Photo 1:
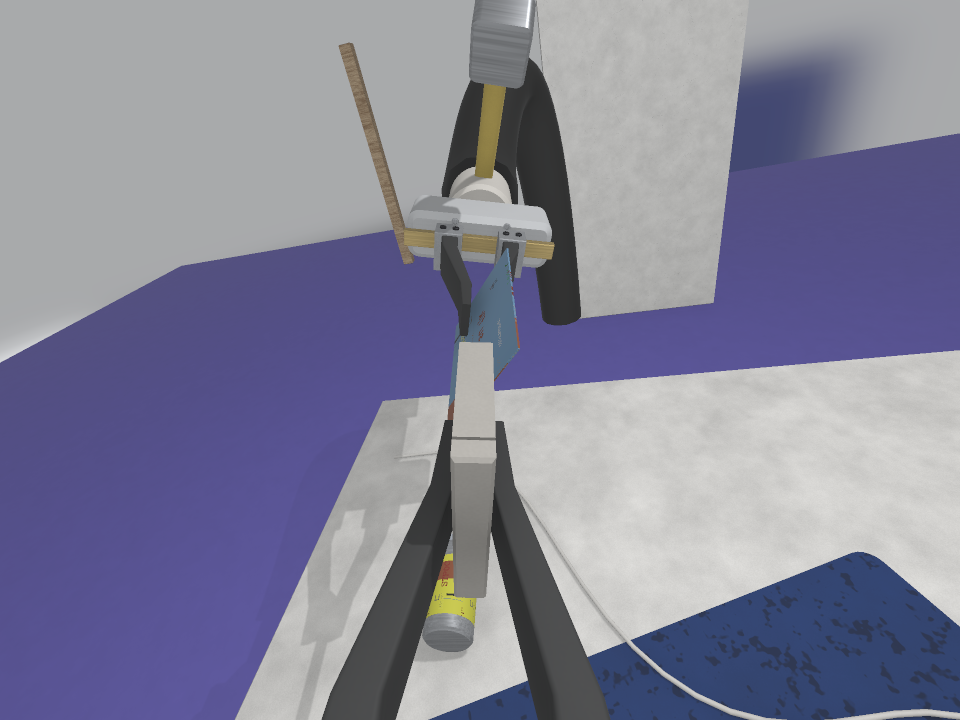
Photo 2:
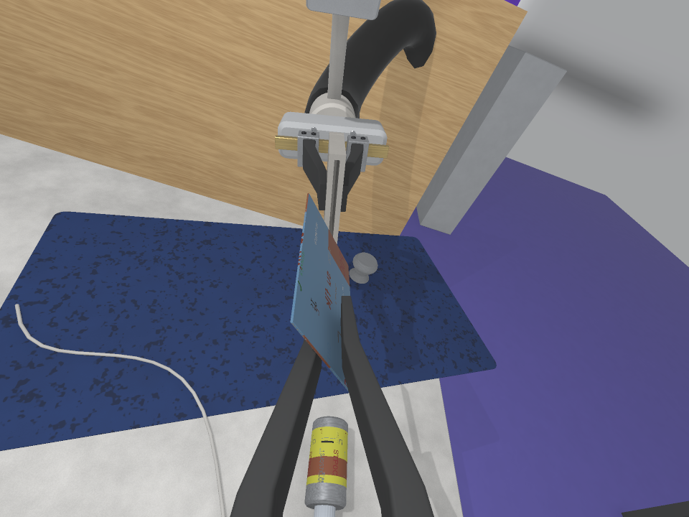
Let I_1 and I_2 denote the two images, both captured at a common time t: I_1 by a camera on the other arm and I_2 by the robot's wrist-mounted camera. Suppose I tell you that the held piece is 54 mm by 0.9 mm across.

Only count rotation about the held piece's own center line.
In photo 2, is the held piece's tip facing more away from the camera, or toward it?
away
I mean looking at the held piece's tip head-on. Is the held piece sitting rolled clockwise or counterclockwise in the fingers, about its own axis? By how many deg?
24° clockwise
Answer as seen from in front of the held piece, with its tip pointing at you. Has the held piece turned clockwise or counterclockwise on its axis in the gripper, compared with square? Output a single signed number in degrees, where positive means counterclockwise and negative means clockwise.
-24
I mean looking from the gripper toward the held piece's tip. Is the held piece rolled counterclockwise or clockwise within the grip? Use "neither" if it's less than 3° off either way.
counterclockwise
